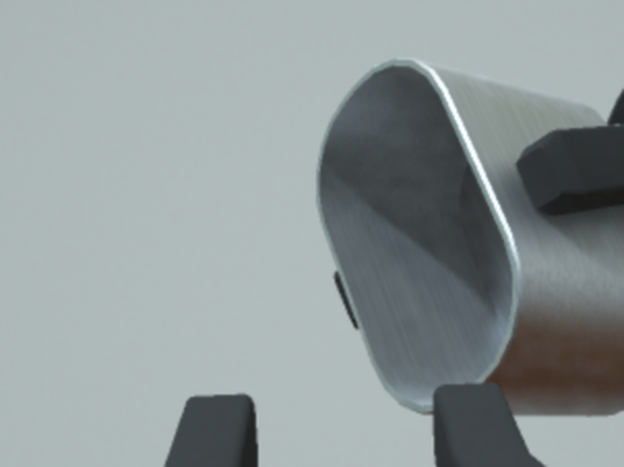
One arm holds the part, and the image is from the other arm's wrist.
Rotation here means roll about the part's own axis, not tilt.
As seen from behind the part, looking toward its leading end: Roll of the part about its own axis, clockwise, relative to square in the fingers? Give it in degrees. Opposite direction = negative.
11

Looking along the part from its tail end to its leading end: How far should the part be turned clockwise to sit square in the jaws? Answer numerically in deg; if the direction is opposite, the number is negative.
-11
